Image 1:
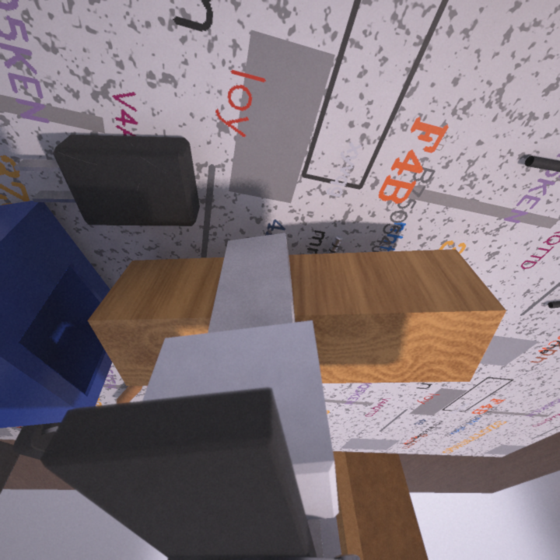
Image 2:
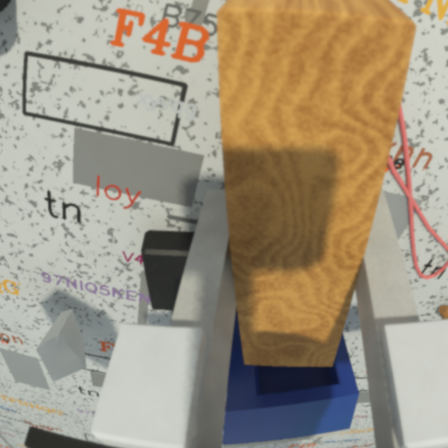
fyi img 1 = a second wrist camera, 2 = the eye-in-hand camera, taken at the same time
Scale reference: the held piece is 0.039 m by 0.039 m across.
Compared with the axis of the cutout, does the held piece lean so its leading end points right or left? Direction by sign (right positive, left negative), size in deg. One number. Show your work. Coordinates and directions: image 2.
Leading end at (288, 330)
50 mm back along its center line: (293, 263)
If it were straight, that would be at (282, 258)
The difference has a component of 10.5 px right
At about 2.65 px/mm, that's 10.5 / 2.65 = 4.0 mm
Its rear end leans asin(4.0 / 50) = 5° that way, so its leading end points left
So: -5

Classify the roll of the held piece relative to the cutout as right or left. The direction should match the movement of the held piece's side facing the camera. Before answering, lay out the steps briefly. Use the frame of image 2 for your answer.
Across its leading end, its midline runs from (249, 328) to (328, 330)
Matched to the cutout, that would run from (249, 333) to (327, 326)
So it's rolled about 8° left
So: left

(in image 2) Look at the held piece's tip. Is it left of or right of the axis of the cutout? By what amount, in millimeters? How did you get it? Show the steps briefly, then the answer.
Leading end at (288, 330), cutout at (292, 354)
Gap along the axis ≈ 22.8 mm
Pushed straight in, it lands at (290, 353)
Its miss has a component of 1.4 px left
Scale that way ≈ 1.93 px/mm
Offset = 1.4 / 1.93 = 0.7 mm
So: 0.7 mm left

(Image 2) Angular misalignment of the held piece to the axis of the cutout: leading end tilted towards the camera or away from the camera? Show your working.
If it were straight, the held piece would be seen about 33° from end-on
It's seen about 30° from end-on
Its rear end leans 33 - 30 = 3° towards the camera, so its leading end points away from the camera
So: away
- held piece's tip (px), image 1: (127, 321)
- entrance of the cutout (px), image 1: (79, 329)
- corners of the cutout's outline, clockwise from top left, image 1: (71, 265), (117, 320), (87, 393), (21, 342)
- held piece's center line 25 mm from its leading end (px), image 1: (183, 320)
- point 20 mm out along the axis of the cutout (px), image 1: (122, 324)
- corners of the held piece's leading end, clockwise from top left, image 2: (251, 296), (326, 299), (330, 365), (246, 363)
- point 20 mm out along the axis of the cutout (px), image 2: (290, 334)
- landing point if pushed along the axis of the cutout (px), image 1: (79, 327)

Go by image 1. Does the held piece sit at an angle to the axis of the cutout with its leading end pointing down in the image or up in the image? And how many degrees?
5° up

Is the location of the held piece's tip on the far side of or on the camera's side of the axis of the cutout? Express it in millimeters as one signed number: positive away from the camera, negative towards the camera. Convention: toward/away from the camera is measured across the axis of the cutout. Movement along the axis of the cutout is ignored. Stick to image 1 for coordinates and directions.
-0.1
